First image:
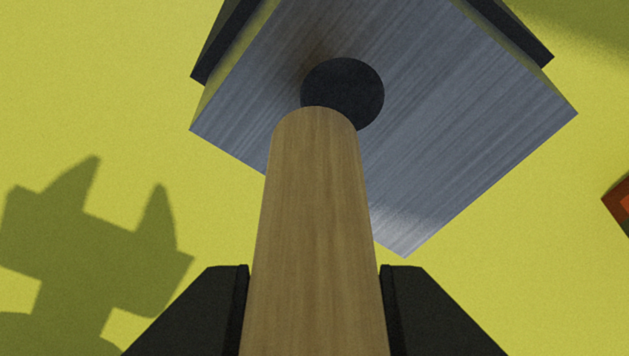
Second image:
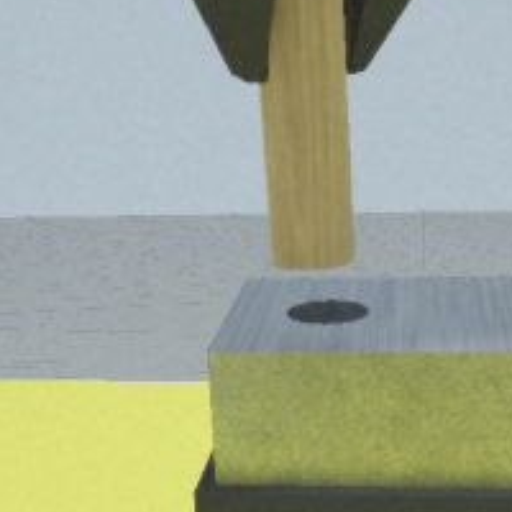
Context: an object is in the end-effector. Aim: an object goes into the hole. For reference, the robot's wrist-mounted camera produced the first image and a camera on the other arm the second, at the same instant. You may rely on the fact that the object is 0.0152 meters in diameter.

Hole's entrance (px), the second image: x=328, y=311
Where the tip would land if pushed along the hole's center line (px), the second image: x=315, y=321
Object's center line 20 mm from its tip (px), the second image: x=306, y=149
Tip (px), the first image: x=314, y=146
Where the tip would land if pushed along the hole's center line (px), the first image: x=314, y=114
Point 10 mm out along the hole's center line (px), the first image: x=344, y=124
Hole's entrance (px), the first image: x=342, y=97
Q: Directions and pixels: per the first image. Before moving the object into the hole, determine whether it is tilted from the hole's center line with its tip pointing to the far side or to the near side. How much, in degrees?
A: 3.2 degrees to the far side
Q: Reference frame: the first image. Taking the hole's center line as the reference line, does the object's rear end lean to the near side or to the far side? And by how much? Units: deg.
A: 3.2 degrees to the near side
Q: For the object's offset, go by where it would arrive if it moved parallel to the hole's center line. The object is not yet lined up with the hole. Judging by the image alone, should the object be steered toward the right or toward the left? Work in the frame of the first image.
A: Toward the right
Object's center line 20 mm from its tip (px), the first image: x=314, y=216
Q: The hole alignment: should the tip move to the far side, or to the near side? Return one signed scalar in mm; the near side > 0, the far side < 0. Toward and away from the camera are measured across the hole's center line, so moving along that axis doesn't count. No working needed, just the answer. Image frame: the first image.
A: +3
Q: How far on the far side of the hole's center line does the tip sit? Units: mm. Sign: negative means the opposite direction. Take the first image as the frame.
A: +3
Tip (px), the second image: x=313, y=261
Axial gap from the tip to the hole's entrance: 11 mm
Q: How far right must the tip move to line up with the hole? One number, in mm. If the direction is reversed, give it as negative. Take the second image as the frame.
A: +2
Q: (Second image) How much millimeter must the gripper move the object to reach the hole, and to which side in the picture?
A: 2 mm to the right
